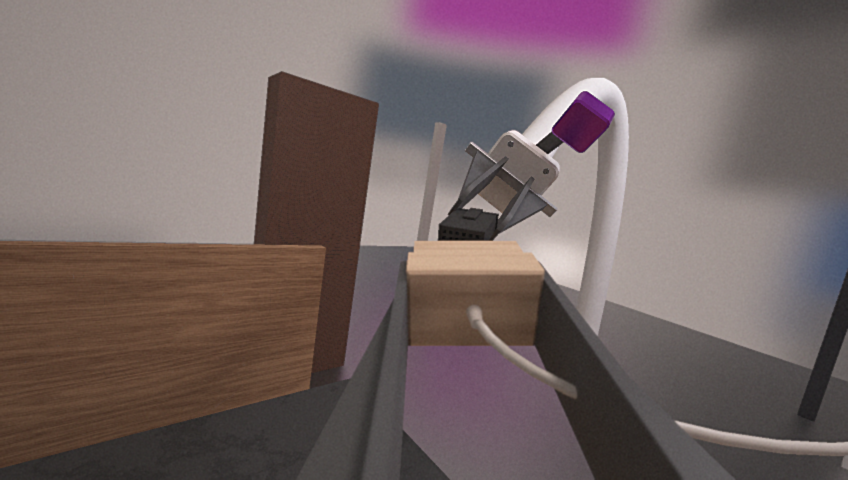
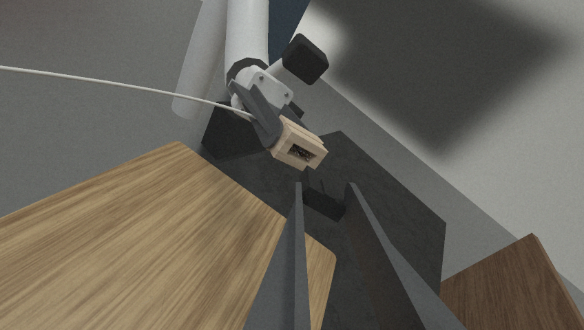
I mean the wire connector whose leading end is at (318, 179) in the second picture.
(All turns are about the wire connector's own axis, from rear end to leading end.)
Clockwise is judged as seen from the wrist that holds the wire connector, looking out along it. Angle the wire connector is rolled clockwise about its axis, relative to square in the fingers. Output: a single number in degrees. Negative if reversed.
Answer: 32
